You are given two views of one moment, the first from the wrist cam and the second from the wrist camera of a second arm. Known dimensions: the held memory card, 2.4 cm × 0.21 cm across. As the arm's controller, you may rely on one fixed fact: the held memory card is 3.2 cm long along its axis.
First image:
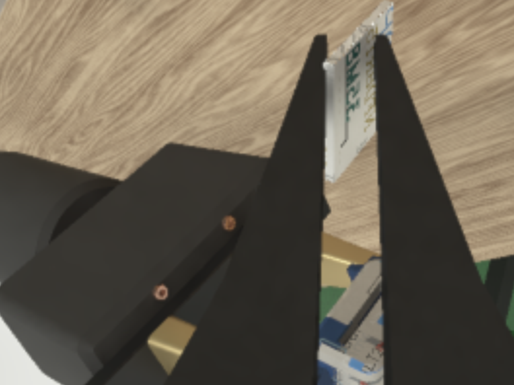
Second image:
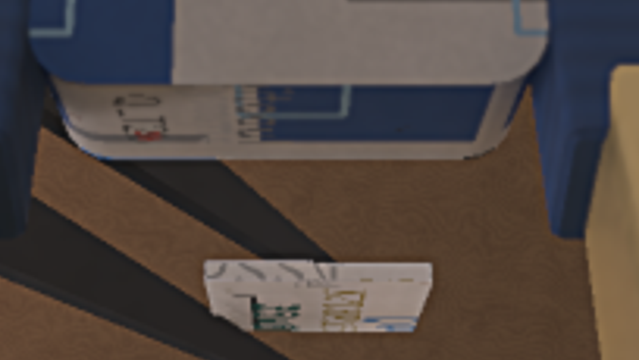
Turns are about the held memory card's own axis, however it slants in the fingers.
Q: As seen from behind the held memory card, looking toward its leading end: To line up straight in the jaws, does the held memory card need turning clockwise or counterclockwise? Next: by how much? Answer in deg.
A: 29.8 deg counterclockwise

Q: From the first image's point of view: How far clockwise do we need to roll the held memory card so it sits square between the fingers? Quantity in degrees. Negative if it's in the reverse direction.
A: -29.8

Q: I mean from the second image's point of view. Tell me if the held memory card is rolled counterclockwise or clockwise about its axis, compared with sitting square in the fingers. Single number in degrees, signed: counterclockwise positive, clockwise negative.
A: 29.8

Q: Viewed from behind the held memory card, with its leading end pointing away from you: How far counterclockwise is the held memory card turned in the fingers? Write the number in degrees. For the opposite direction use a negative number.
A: -29.8
